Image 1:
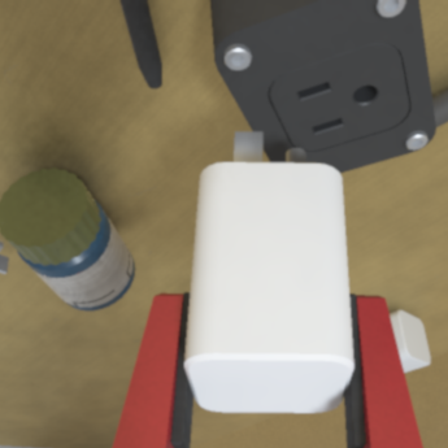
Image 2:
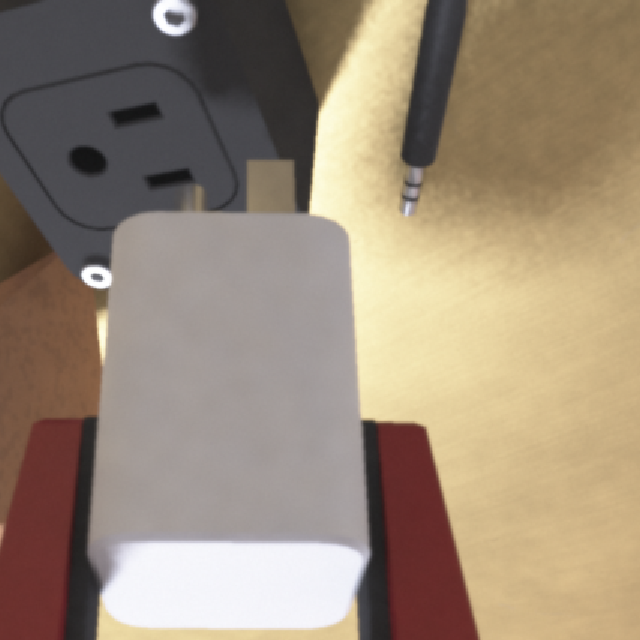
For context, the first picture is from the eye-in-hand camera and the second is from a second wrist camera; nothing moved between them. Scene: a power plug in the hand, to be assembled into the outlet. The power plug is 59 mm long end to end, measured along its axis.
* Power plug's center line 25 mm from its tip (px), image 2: (231, 340)
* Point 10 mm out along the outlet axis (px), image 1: (347, 135)
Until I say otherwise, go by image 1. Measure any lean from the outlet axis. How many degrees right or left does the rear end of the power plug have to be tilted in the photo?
5° right.
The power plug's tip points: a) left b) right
b
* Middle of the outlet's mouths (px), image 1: (341, 103)
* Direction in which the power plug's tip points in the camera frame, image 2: [0.00, -0.89, 0.46]
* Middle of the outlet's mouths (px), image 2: (122, 154)
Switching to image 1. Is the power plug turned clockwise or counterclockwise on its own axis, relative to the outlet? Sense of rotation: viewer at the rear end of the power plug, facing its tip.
Clockwise
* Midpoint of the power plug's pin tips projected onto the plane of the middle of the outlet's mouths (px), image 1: (267, 119)
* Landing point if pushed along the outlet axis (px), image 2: (239, 144)
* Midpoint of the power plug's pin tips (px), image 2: (232, 193)
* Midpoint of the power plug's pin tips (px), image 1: (271, 152)
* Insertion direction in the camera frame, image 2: [0.10, -0.85, 0.51]
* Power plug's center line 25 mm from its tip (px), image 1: (270, 240)
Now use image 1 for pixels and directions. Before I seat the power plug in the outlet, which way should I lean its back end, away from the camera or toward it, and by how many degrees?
Away from the camera, by 4 degrees.
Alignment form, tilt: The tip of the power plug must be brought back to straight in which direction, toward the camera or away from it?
The tip must be brought back 4° toward the camera.
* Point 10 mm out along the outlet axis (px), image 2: (110, 202)
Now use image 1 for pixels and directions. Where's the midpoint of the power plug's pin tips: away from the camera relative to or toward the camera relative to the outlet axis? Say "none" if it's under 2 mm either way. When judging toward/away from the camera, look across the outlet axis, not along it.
none
